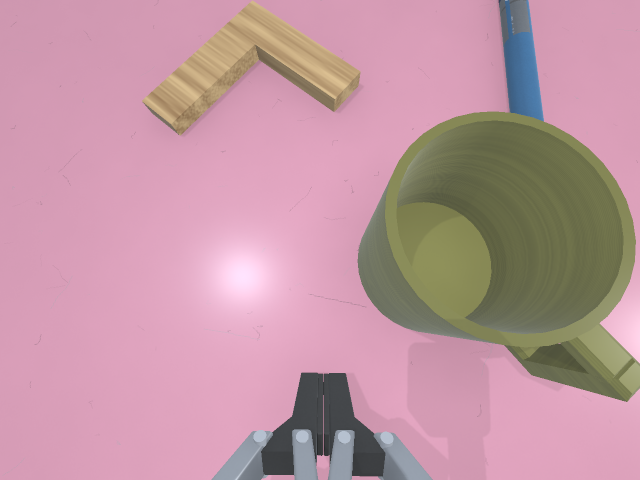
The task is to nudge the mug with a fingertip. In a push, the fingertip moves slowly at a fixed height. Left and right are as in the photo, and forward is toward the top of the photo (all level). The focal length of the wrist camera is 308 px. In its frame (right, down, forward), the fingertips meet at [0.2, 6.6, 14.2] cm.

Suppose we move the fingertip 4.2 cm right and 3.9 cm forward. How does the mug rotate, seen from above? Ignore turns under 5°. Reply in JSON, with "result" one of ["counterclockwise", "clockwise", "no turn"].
{"result": "no turn"}

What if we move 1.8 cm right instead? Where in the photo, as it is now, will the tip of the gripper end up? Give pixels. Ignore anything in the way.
[362, 383]

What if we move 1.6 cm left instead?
[289, 383]

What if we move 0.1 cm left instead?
[322, 383]
